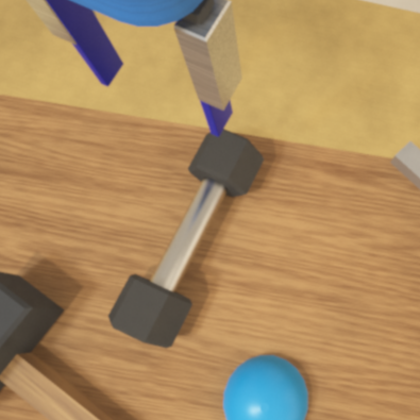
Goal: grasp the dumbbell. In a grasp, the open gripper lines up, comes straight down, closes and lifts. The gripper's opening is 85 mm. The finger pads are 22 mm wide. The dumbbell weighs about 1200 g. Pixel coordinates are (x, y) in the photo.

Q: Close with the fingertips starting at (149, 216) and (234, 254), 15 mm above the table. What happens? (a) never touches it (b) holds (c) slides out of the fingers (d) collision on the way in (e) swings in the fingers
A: b
